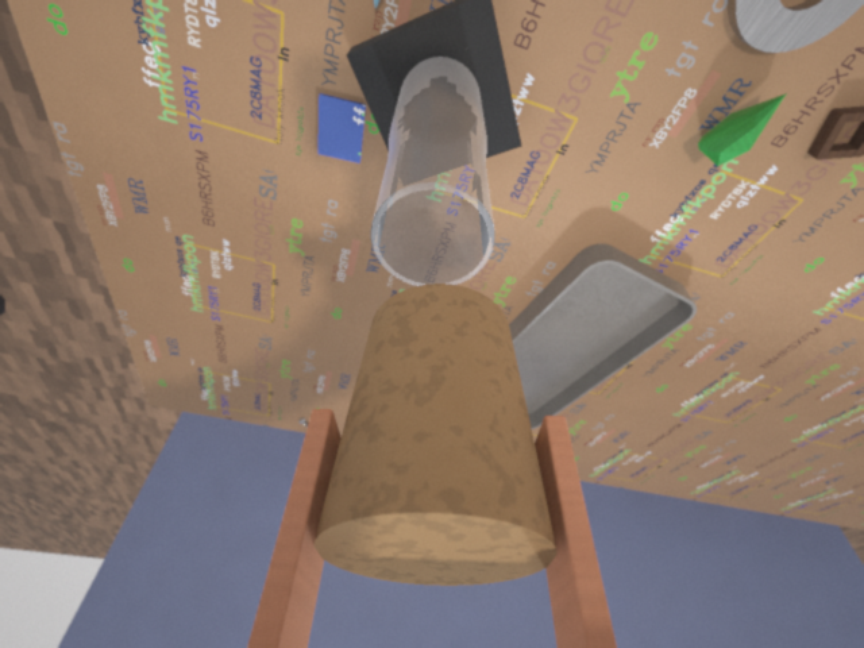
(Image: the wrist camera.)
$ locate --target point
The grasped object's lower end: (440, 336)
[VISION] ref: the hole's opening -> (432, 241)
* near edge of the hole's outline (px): (434, 189)
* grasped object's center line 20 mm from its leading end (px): (437, 419)
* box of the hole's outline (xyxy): [377, 189, 488, 284]
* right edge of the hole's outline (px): (488, 243)
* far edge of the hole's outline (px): (431, 284)
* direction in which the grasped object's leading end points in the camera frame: [0.03, -0.72, 0.70]
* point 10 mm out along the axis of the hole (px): (431, 262)
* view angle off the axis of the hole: 34.3°

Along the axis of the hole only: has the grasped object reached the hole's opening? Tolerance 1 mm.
no
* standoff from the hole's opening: 40 mm
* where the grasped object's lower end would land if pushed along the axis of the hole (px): (442, 230)

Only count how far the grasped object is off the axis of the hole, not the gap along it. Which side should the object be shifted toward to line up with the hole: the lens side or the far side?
the far side

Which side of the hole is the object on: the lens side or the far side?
the lens side
